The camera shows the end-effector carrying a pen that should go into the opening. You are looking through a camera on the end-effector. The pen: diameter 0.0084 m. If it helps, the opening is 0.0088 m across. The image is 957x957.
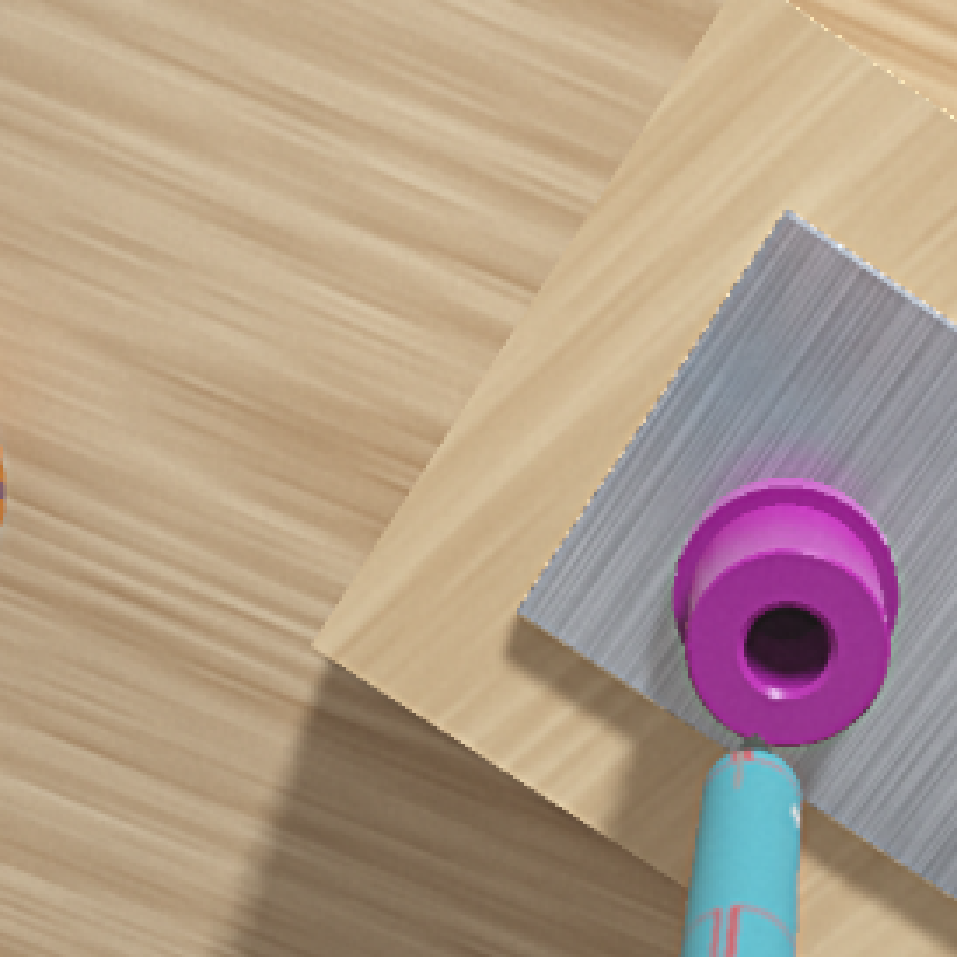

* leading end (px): [756, 738]
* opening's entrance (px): [787, 650]
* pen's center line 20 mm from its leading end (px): [749, 814]
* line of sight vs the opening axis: 14°
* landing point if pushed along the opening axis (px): [756, 651]
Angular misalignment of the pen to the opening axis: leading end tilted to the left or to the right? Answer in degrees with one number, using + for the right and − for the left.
1
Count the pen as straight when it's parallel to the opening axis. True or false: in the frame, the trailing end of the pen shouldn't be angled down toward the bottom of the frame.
True
